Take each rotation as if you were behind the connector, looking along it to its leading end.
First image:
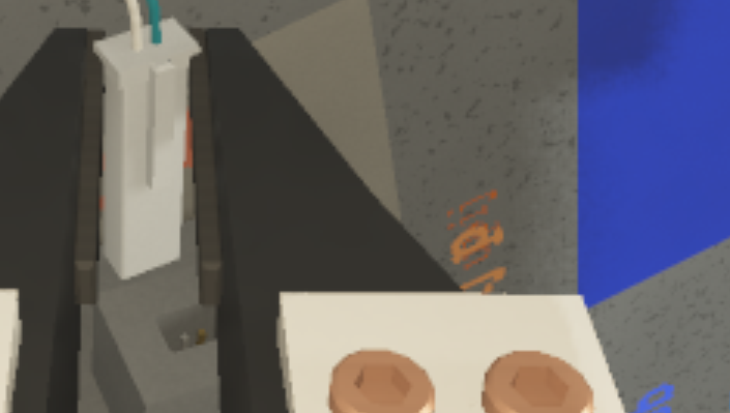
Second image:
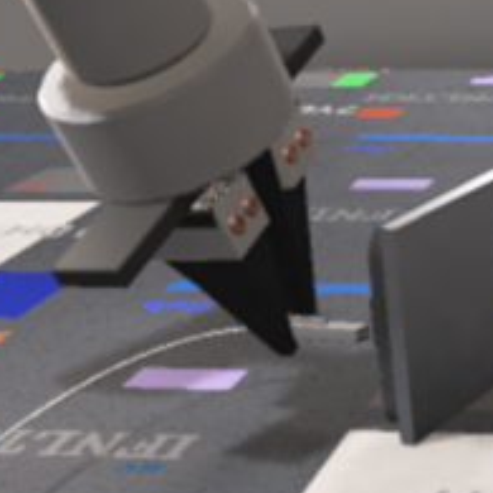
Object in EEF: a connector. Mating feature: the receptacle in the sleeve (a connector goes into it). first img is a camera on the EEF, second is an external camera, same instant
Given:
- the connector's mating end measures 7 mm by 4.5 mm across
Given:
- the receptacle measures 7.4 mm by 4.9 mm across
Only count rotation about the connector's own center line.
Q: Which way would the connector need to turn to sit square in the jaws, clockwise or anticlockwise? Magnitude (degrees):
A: Clockwise, 28.7°
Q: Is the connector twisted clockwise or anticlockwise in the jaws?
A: Anticlockwise
